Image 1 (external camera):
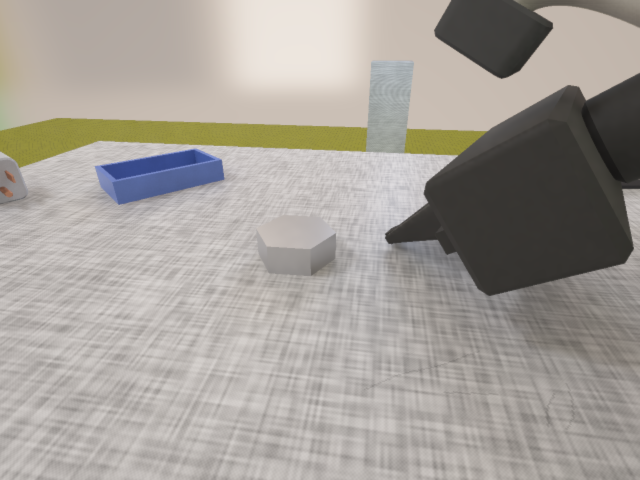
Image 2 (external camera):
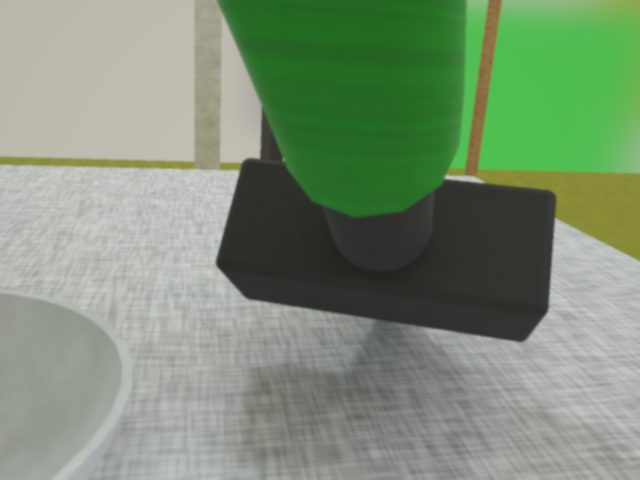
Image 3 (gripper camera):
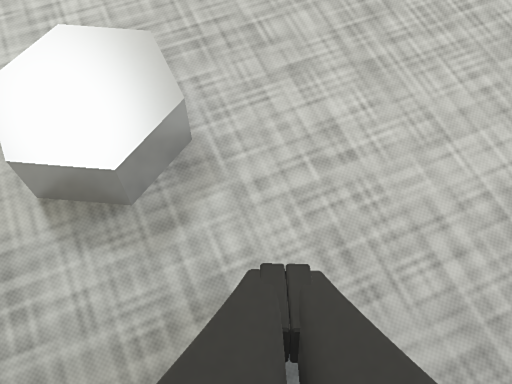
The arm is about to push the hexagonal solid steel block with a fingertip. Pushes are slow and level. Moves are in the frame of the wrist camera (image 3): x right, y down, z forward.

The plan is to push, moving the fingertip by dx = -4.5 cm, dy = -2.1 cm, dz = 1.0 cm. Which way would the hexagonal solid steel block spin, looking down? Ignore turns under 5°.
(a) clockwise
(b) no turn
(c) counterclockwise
a

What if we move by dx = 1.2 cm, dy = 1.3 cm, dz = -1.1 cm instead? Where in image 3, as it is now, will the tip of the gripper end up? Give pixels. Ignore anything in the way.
(346, 350)

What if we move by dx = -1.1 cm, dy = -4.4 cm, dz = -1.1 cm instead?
(235, 71)

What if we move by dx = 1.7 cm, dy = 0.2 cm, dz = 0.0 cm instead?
(360, 287)
